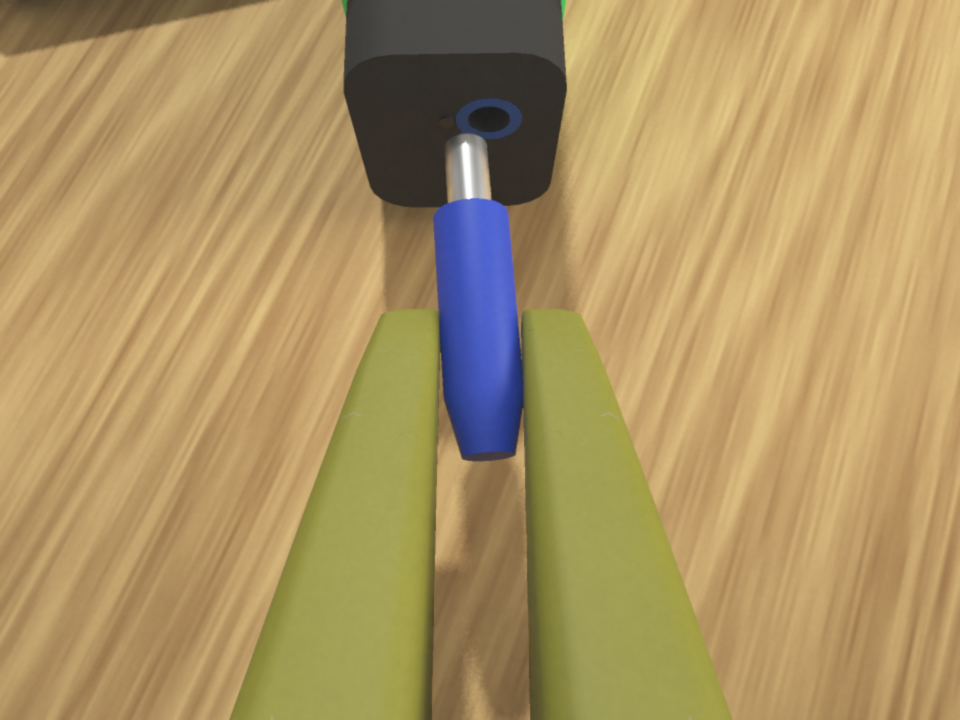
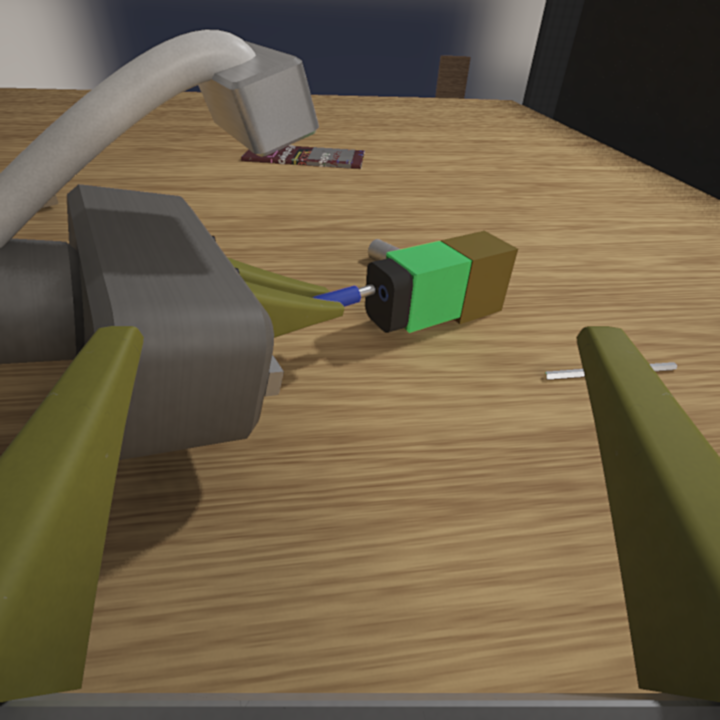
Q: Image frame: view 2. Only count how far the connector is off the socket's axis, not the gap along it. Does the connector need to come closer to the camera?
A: Yes.
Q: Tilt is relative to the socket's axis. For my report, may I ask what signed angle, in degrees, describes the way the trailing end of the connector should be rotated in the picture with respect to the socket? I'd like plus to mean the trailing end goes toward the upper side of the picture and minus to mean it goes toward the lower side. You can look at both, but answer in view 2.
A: +2°
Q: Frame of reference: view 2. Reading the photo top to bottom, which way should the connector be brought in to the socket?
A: Toward the bottom
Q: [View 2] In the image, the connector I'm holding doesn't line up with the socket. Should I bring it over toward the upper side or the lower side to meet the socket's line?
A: lower
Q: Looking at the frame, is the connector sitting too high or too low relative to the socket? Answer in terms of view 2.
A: Too high
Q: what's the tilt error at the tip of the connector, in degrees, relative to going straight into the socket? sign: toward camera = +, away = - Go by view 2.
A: -3°
